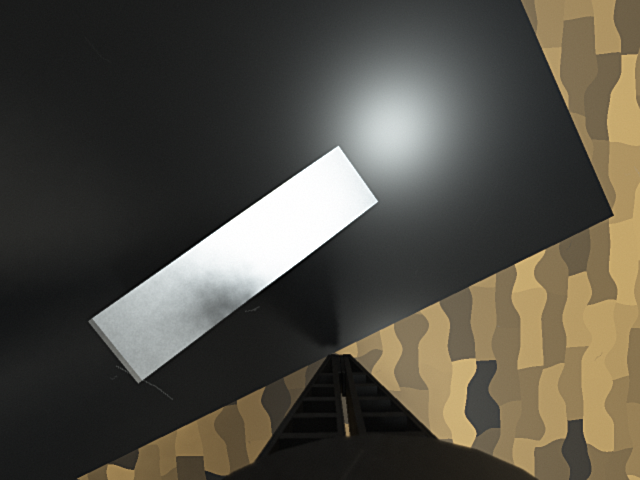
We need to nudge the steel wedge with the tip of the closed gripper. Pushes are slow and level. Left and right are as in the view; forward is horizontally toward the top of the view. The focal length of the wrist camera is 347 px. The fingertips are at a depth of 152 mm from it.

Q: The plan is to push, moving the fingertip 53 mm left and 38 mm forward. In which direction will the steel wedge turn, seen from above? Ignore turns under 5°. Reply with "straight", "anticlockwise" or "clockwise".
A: straight

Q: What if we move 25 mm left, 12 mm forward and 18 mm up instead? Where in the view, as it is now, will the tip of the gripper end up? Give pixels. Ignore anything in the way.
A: (278, 355)
